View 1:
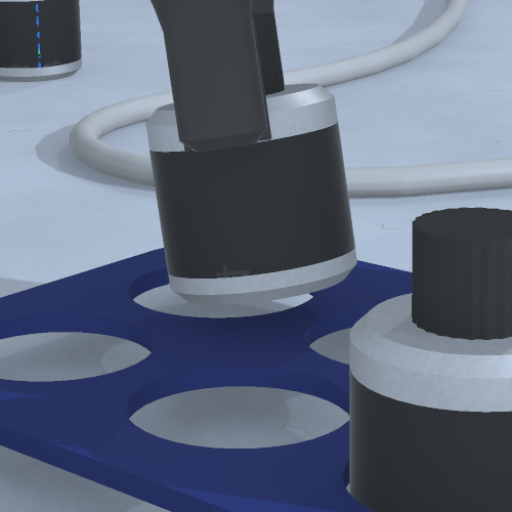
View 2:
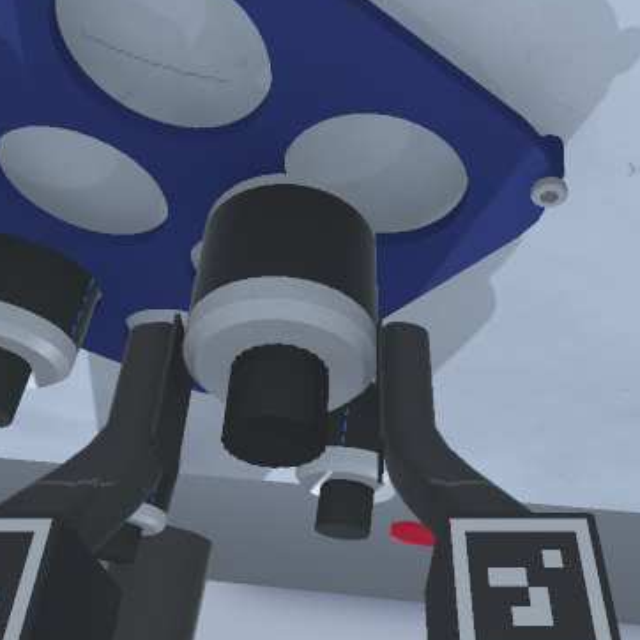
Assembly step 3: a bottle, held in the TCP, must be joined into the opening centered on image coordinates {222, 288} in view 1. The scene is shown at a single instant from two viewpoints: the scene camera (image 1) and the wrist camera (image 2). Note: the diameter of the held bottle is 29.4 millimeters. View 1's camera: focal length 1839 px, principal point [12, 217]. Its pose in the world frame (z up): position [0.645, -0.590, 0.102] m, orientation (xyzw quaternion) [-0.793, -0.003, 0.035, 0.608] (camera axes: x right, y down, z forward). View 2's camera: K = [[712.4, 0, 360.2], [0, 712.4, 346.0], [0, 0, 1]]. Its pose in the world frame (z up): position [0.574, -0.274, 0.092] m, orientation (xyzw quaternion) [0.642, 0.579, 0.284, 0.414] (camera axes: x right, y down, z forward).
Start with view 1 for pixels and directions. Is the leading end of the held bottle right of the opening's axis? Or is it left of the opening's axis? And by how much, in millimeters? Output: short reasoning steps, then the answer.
Leading end at [264, 286], opening at [222, 288]
Gap along the axis ≈ 4.8 mm
Pushed straight in, it lands at [265, 315]
Its miss has a component of 42.4 px right
Scale that way ≈ 6.22 px/mm
Offset = 42.4 / 6.22 = 6.8 mm
=> Right, 6.8 mm
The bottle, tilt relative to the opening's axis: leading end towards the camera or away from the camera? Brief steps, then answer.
If it were straight, the bottle would be seen about 73° from end-on
It's seen about 80° from end-on
Its rear end leans 80 - 73 = 7° away from the camera, so its leading end points towards the camera
=> Towards
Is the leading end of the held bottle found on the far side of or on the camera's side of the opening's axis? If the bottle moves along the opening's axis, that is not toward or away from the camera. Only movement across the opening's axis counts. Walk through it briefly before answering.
View 1: leading end at [264, 286], opening at [222, 288]
View 2: leading end at [292, 233], opening at [373, 187]
Let g be the gap along the axis, d the offset away from view 1's camera, and s the offset to the right in view 1
s ≈ 6.8 mm
In view 1 it looks 0.1 mm out along the axis: 0.95 g + 0.3 d = 0.1
In view 2 it looks -13.1 mm across the axis (right is positive): 0.98 d + 0.18 s = -13.1
Solving: g = 4.7 mm, d = -14.6 mm
=> Camera's side
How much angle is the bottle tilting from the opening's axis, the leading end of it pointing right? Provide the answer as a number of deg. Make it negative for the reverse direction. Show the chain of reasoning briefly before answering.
Leading end at [264, 286]
20 mm back along its center line: [246, 161]
If it were straight, that would be at [262, 162]
The difference has a component of 15.8 px left
At about 6.49 px/mm, that's 15.8 / 6.49 = 2.4 mm
Its rear end leans asin(2.4 / 20) = 7° that way, so its leading end points right
=> +7
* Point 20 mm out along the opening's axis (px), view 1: [219, 171]
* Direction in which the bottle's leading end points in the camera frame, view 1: [0.16, 0.98, 0.12]
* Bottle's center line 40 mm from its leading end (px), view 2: [275, 429]
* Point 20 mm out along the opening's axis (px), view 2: [360, 284]
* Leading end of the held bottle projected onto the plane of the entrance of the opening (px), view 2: [296, 212]
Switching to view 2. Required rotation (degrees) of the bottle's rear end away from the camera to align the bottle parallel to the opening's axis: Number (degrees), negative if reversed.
+9
